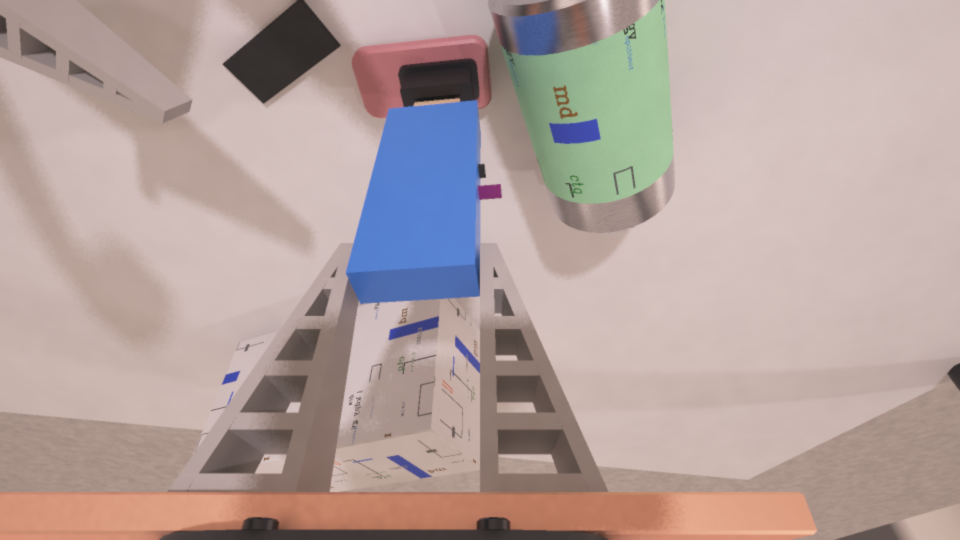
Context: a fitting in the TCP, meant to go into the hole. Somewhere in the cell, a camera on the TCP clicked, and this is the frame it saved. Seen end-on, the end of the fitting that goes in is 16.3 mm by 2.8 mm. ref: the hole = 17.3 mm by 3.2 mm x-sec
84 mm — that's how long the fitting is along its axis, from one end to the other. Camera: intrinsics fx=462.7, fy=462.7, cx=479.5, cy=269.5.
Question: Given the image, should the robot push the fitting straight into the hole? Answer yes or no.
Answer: Yes. It's lined up and straight, so guide it straight in.
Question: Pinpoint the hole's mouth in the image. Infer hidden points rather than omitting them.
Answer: [437, 100]
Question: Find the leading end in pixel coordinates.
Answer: [437, 104]
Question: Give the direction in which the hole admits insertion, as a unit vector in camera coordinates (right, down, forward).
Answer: [0.00, -0.74, 0.67]
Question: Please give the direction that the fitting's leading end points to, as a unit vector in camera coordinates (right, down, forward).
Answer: [0.00, -0.74, 0.67]
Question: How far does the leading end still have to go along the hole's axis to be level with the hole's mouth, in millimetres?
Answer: 2.3 mm
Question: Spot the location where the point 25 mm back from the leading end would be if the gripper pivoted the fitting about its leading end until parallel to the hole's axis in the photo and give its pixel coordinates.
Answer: [432, 143]
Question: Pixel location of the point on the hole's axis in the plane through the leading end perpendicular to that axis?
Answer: [437, 103]
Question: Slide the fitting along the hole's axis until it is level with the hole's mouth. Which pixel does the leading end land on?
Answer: [438, 100]
